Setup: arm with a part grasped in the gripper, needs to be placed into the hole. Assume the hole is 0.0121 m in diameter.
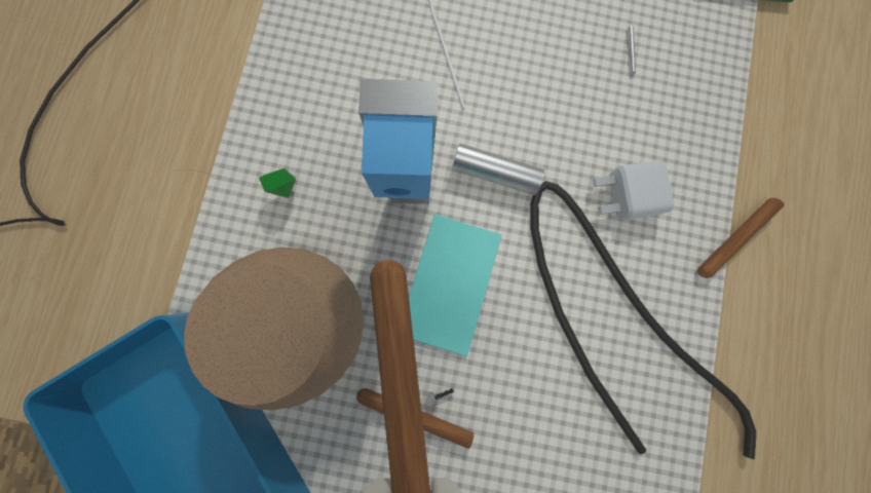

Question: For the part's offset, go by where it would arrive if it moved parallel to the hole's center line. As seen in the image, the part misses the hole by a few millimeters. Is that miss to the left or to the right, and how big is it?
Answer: To the left, 3 mm

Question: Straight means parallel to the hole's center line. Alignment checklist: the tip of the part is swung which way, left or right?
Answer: left

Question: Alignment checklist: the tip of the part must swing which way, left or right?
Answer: right

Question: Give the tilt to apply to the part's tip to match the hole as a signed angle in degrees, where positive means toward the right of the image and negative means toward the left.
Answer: +8°

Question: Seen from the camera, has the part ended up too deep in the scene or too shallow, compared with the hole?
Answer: Too shallow
